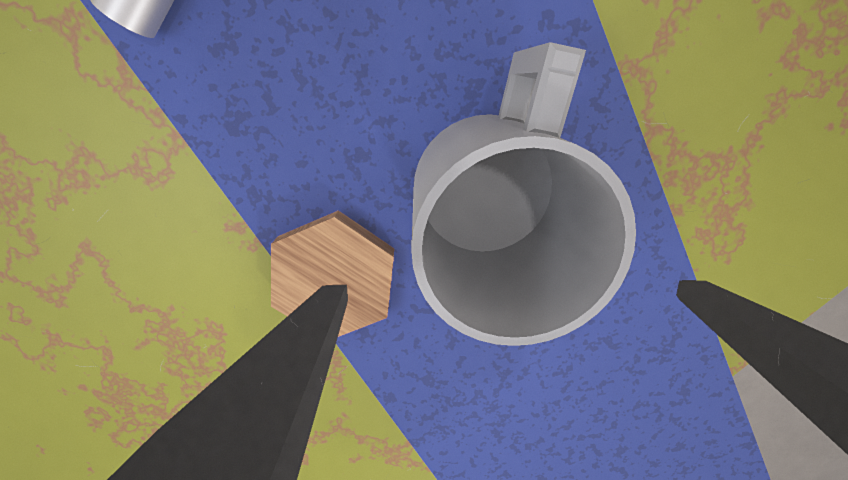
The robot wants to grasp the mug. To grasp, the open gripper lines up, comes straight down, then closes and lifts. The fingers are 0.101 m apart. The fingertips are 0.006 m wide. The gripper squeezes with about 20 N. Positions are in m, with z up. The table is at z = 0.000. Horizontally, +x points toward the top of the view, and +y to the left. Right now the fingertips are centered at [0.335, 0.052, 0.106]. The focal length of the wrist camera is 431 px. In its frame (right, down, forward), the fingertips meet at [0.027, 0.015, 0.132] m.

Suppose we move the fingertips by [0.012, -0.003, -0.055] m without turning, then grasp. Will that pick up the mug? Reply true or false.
true
